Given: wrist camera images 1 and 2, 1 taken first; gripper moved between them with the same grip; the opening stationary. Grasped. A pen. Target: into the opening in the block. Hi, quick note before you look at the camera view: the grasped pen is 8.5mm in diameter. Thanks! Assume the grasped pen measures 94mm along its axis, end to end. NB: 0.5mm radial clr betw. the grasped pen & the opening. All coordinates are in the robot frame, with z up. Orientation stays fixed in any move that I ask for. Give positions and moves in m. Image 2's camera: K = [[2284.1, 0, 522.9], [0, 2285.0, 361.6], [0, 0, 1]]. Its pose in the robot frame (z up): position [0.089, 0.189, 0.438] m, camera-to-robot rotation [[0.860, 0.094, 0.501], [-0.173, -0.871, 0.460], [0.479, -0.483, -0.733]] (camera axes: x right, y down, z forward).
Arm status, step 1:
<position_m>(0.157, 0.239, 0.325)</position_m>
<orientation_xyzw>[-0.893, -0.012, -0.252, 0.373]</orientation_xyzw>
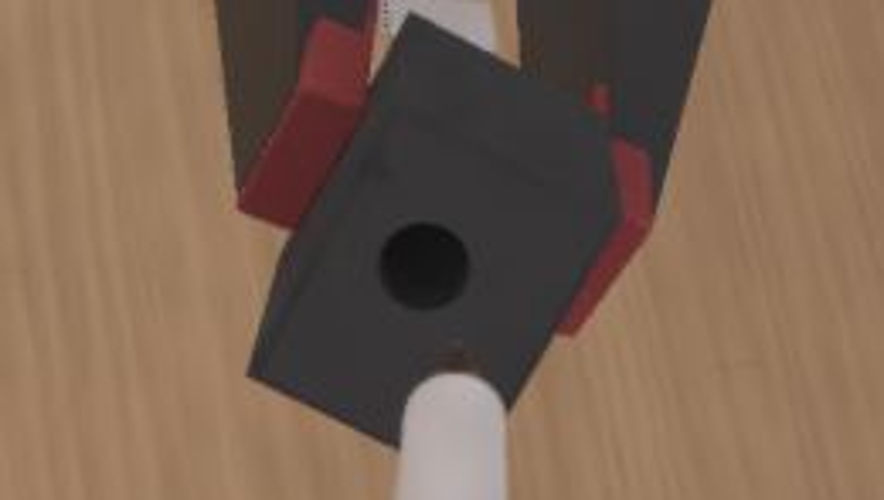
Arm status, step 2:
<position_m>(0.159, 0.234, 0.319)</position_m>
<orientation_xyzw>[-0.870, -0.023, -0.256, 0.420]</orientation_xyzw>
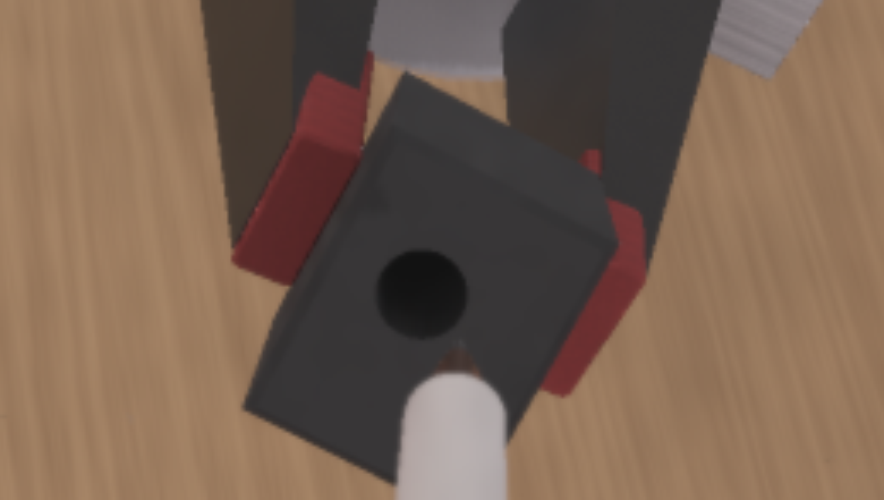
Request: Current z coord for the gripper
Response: 0.319 m
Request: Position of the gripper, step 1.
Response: (0.157, 0.239, 0.325)
